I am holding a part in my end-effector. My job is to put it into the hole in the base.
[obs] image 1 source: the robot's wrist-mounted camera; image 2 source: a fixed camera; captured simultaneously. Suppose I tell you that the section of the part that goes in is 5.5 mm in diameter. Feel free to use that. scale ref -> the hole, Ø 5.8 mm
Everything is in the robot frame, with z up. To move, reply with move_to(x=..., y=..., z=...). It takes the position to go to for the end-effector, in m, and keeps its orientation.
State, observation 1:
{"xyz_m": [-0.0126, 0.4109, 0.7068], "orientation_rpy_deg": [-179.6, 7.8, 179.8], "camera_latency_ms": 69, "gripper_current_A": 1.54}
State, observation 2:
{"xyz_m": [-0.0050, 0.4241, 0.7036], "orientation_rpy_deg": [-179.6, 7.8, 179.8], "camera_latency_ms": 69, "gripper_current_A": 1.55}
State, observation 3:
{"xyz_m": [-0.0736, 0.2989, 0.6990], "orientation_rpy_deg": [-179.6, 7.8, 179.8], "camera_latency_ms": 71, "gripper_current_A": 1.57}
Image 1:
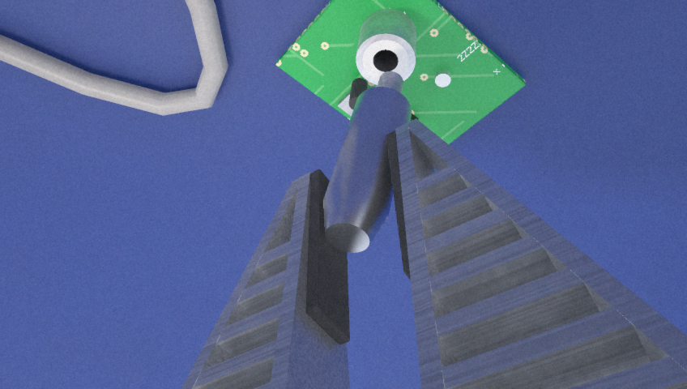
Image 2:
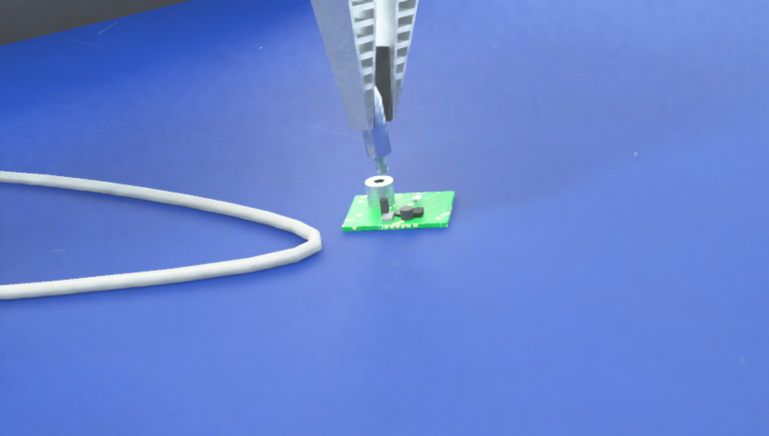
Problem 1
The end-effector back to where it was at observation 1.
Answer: move_to(x=-0.0126, y=0.4109, z=0.7068)
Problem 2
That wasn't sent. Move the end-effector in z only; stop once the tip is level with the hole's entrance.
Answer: move_to(x=-0.0736, y=0.2989, z=0.6945)
